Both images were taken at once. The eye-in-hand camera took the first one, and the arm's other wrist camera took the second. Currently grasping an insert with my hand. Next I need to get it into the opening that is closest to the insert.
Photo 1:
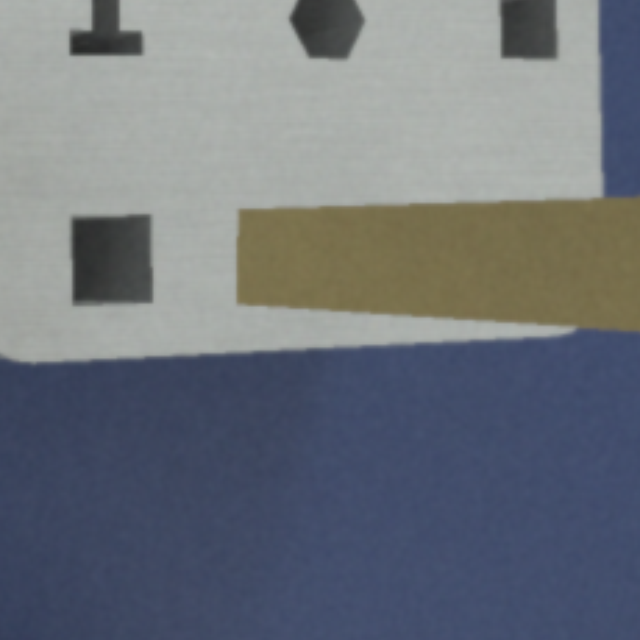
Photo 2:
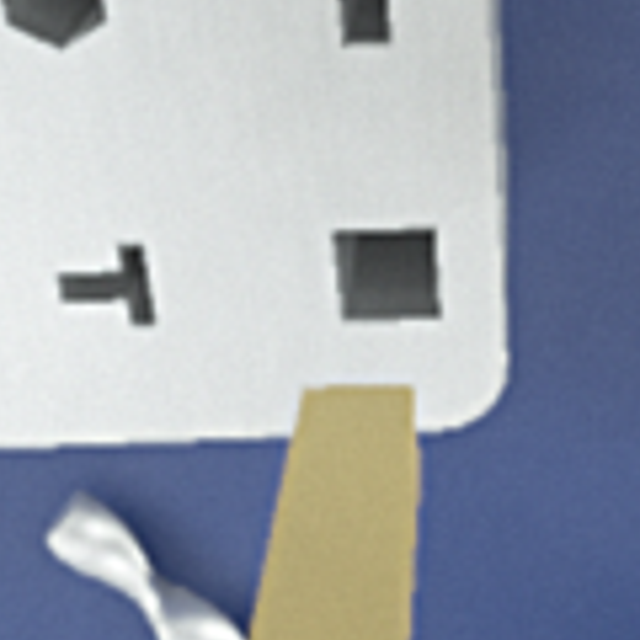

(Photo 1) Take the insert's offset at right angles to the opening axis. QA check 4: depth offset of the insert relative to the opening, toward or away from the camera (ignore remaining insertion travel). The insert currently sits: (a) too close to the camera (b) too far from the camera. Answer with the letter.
b
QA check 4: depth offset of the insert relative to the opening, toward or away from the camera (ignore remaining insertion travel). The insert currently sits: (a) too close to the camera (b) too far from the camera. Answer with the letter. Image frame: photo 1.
b
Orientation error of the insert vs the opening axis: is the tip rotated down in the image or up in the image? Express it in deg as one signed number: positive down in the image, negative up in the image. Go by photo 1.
-1
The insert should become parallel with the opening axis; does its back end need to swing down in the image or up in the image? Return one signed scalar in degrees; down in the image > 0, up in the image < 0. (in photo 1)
-1
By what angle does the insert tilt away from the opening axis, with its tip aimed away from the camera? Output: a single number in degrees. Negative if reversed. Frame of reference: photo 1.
-3
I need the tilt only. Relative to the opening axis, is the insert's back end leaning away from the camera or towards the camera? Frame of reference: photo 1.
away
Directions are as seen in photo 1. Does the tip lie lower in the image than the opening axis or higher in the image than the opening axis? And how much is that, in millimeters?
0.0 mm
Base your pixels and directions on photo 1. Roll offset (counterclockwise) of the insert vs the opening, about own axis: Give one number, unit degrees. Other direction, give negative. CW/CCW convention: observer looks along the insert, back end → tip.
-2
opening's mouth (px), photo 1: (112, 260)
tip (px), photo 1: (276, 257)
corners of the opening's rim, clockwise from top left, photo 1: (70, 216), (150, 214), (153, 303), (72, 306)
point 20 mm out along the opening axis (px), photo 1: (211, 258)
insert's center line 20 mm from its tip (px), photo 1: (436, 259)
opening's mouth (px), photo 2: (387, 275)
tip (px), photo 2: (361, 433)
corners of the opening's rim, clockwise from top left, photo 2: (330, 230), (436, 226), (442, 319), (340, 323)
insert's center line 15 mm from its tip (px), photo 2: (347, 538)
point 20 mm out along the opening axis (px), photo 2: (371, 381)
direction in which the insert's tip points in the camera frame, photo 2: [-0.03, -0.42, 0.90]
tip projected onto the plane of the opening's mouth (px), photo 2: (386, 267)
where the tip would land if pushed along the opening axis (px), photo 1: (119, 259)
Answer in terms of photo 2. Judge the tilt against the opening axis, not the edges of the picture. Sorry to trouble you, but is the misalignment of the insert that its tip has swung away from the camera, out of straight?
Yes
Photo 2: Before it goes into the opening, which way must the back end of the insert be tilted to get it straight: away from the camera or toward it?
The back end must be tilted 3° away from the camera.
